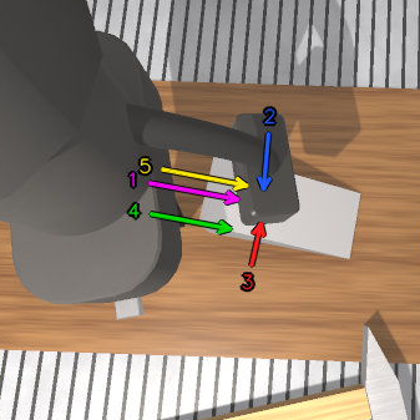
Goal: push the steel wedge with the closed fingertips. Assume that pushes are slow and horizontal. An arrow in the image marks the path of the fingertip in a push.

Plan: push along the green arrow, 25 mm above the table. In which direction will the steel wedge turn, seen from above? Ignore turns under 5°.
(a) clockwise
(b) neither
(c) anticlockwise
c
